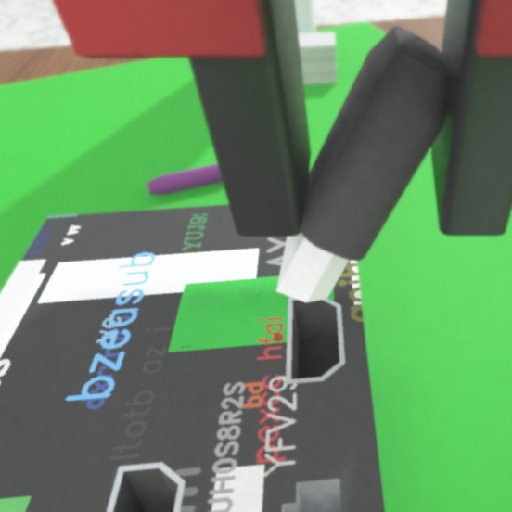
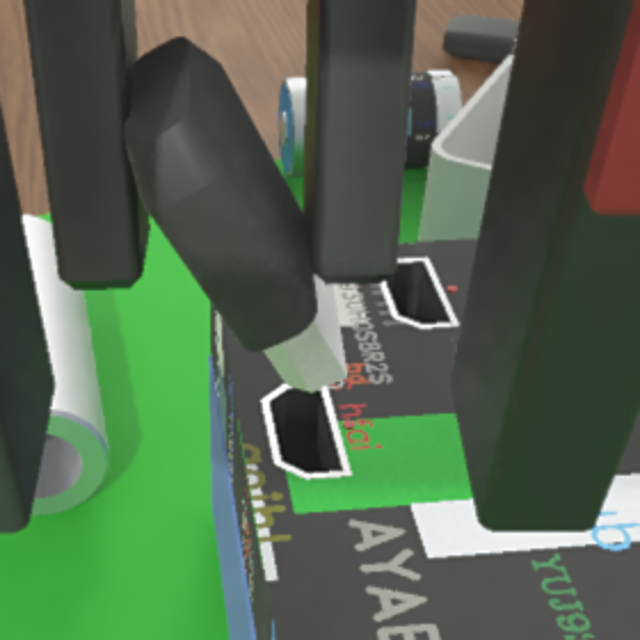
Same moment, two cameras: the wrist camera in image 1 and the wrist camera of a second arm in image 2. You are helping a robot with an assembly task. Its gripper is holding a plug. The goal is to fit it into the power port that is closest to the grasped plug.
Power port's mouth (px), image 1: (315, 335)
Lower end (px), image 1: (305, 265)
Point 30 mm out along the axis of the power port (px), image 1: (300, 216)
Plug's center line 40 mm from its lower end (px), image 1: (409, 73)
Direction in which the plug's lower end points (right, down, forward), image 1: [-0.45, 0.76, 0.47]
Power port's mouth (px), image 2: (303, 428)
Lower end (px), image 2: (312, 340)
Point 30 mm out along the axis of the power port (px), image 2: (313, 263)
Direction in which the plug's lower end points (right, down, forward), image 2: [0.46, 0.52, 0.72]
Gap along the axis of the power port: 17.9 mm
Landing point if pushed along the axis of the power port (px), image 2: (305, 432)
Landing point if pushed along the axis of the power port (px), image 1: (313, 331)
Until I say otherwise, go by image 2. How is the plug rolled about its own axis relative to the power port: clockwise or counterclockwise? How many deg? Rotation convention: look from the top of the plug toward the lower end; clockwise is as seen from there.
Clockwise, 5.3 degrees
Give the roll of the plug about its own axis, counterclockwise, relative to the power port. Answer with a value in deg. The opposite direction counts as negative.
-5.3
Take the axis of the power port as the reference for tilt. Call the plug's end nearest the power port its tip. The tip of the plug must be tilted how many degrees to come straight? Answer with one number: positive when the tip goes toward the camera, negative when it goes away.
+9.9°
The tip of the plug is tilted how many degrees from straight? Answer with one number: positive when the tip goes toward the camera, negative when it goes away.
-9.9°
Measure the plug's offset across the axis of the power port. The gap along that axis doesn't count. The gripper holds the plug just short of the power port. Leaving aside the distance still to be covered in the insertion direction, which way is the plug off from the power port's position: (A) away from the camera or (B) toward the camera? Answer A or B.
B
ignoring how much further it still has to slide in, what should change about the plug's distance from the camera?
make it farther
